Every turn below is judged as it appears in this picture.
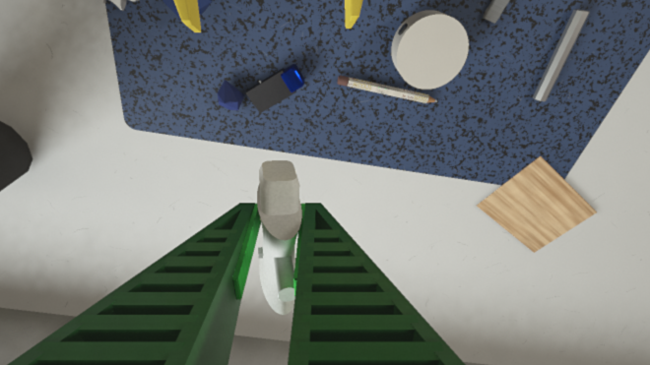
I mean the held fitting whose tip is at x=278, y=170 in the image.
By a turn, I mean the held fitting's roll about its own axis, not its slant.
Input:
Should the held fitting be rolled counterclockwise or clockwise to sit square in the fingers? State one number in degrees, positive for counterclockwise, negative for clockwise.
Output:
-12
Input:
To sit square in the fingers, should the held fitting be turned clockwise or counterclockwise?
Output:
clockwise
